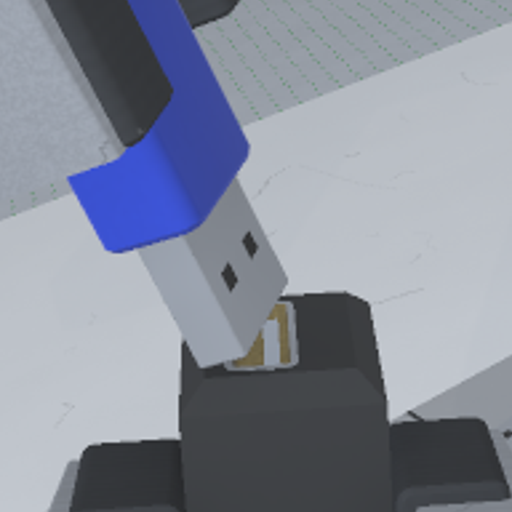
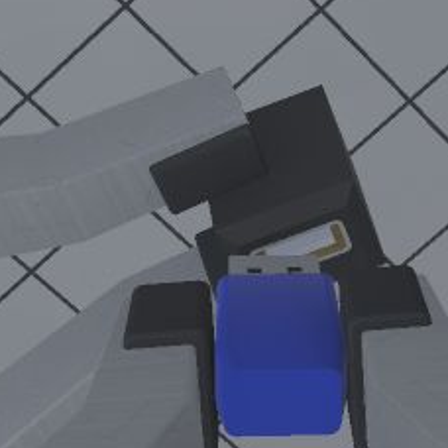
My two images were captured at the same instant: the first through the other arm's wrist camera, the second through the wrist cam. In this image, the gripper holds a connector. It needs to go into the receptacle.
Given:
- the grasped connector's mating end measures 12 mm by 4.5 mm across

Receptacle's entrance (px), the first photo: x=260, y=334
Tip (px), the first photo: x=246, y=324
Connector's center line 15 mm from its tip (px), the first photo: x=166, y=170
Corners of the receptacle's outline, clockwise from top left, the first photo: x=231, y=307, x=286, y=303, x=291, y=364, x=232, y=368
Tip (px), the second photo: x=273, y=270
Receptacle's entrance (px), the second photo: x=300, y=250
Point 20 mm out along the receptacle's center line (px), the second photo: x=328, y=354
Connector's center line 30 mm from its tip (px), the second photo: x=280, y=367
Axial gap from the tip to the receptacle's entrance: 2.9 mm
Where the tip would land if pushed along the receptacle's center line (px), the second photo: x=270, y=256
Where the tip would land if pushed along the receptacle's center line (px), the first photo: x=248, y=356
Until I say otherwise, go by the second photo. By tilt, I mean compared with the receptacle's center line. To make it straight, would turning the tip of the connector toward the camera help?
Yes
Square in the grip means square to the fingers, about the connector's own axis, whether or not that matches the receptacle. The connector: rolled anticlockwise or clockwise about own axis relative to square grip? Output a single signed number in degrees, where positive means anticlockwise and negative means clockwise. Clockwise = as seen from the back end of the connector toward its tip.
-4
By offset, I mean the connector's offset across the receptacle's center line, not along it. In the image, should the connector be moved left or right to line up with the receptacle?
Right
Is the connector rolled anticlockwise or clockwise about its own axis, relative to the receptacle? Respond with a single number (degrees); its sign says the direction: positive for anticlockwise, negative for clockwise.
-21
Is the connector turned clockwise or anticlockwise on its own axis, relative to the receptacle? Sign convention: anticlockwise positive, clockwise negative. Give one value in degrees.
-21
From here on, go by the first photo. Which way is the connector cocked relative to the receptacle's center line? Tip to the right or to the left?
Right
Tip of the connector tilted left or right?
Right
